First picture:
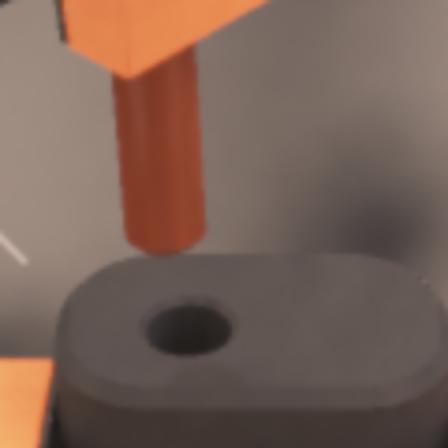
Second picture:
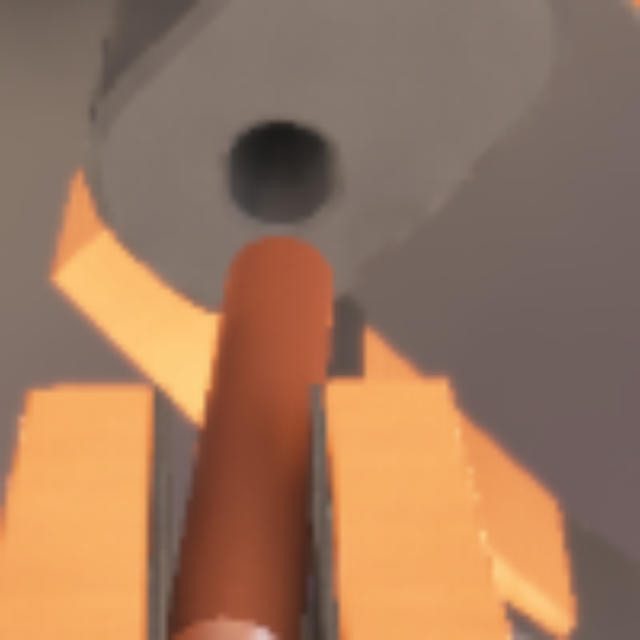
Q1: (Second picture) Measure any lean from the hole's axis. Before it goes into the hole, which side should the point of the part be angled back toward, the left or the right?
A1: It should be angled back toward the left.
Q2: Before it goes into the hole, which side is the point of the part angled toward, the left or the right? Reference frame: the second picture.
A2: It's angled toward the right.
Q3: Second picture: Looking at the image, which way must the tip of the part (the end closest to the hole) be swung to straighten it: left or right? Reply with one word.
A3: left
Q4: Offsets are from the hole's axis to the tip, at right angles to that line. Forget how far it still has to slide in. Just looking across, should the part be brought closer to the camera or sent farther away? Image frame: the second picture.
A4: closer
